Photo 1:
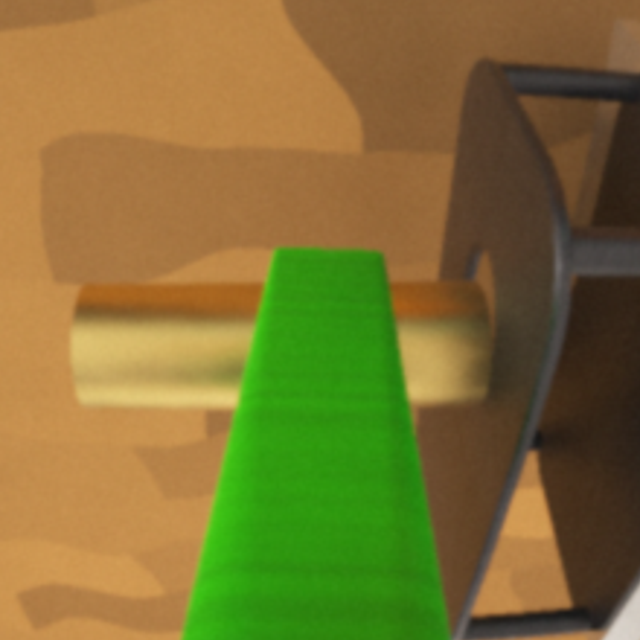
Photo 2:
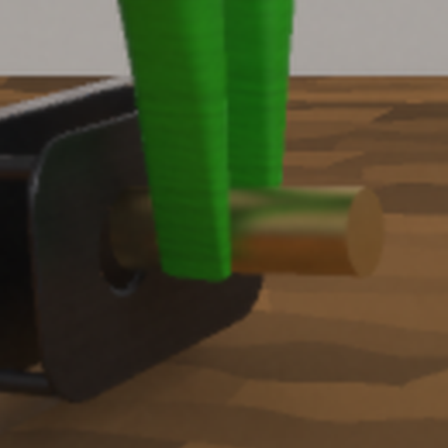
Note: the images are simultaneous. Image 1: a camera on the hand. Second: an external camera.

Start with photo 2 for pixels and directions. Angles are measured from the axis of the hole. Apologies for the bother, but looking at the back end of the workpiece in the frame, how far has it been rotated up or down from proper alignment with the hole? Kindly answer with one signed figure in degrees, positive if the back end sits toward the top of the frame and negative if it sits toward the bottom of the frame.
+2°
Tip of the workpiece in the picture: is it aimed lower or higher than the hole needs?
lower
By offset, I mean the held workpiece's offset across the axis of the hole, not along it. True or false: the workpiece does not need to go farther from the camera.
True
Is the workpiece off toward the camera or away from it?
away
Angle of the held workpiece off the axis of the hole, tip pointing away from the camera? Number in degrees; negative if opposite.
0
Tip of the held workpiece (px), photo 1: x=475, y=342
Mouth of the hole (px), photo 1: x=476, y=313
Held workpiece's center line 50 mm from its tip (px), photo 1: x=117, y=346
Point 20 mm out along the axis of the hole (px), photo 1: x=336, y=313
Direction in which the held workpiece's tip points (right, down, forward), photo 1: [1.00, -0.01, 0.08]
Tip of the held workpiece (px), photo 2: x=132, y=228
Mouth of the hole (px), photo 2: x=125, y=246
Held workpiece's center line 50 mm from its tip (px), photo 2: x=345, y=232
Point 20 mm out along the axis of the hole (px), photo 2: x=208, y=251
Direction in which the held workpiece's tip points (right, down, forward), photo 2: [-0.89, -0.04, 0.45]
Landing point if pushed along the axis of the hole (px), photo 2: x=130, y=228
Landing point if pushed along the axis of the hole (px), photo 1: x=478, y=342
